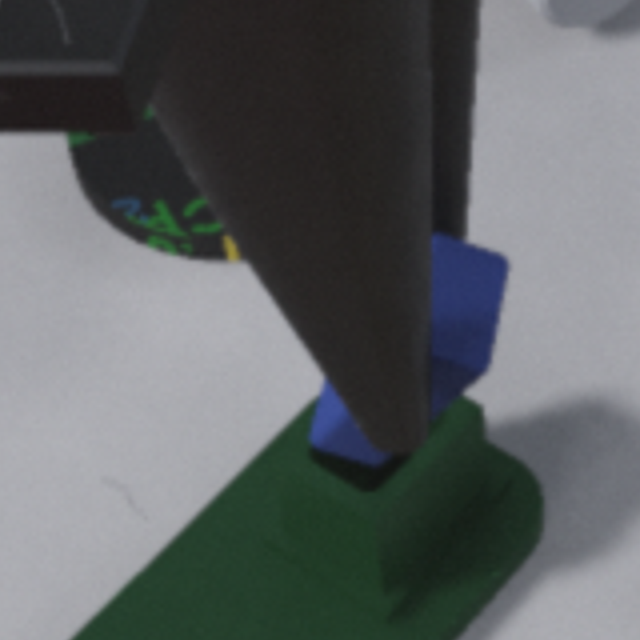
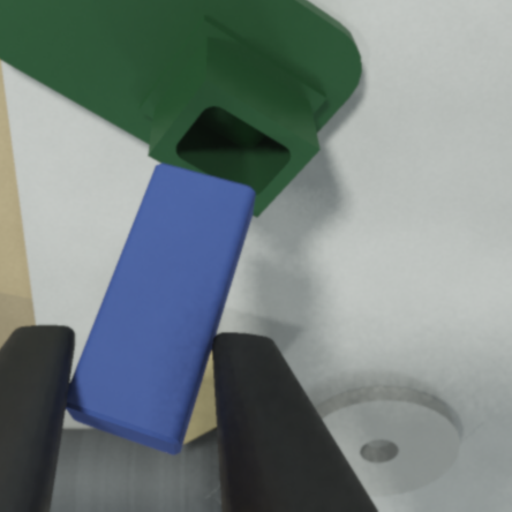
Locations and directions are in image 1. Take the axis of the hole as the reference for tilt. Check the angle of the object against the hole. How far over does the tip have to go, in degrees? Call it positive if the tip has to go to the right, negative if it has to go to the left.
+20.8°

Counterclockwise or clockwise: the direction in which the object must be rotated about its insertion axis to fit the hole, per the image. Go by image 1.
clockwise

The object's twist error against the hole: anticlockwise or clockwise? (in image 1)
The twist error is anticlockwise.

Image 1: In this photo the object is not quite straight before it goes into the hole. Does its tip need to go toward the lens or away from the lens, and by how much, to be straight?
Toward the lens, 22.3°

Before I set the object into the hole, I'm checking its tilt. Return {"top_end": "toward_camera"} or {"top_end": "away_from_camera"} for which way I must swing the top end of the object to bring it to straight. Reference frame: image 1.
{"top_end": "away_from_camera"}

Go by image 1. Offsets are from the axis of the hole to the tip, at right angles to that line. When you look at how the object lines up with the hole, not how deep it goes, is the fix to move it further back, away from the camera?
Yes

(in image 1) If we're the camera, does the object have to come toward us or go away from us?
away from us

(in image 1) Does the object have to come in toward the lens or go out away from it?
out

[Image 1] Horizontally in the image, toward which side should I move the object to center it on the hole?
The right.
